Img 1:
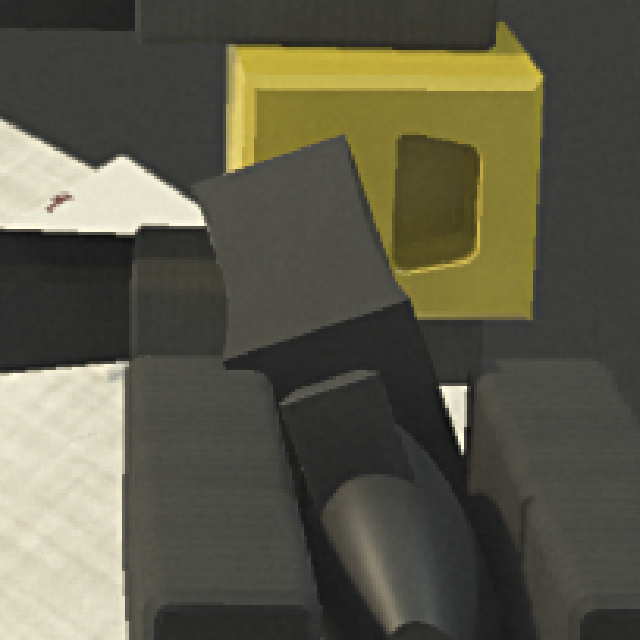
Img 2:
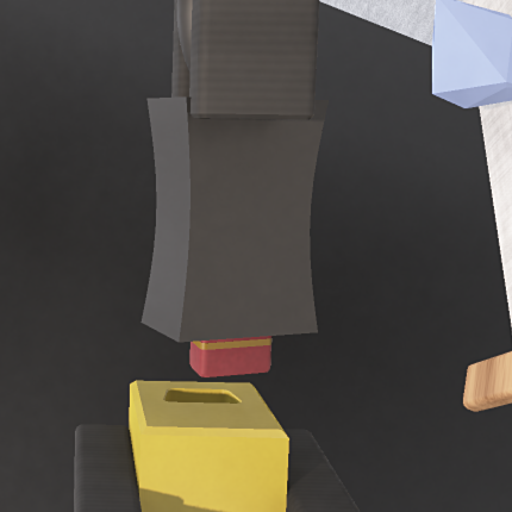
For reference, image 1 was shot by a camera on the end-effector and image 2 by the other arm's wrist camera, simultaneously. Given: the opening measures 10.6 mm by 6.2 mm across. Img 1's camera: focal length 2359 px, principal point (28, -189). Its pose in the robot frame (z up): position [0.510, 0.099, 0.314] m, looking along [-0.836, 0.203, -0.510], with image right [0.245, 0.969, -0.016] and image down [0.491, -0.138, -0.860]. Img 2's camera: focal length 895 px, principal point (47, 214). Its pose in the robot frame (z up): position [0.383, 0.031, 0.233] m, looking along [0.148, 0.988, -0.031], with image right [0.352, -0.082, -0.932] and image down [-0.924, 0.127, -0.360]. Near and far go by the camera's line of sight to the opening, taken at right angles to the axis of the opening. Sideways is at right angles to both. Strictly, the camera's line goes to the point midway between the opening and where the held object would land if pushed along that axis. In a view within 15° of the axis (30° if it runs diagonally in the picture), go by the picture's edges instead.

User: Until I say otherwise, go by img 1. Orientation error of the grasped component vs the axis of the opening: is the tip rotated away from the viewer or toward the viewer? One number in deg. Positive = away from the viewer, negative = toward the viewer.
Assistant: 0.0
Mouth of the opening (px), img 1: (437, 204)
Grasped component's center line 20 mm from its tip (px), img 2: (231, 216)
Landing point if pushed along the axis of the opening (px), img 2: (224, 420)
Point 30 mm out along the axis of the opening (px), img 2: (207, 186)
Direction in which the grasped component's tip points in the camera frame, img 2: [-0.01, 0.99, 0.11]

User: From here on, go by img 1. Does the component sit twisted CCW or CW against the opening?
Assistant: It sits twisted 19.9° CCW.
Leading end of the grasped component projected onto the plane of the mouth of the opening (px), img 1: (294, 224)
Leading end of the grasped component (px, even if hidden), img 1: (304, 258)
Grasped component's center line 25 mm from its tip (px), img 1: (348, 409)

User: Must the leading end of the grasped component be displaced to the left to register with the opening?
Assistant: No

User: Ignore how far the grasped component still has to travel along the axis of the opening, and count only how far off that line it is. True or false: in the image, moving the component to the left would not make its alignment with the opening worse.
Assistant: False
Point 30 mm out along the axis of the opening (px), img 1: (516, 372)
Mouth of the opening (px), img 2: (200, 395)
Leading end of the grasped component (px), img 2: (226, 369)
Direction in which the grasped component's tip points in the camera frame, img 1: [0.01, -0.18, 0.98]
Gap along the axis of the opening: 7 mm

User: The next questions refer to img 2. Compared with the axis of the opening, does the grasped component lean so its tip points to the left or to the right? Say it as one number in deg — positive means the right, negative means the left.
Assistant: 0.0
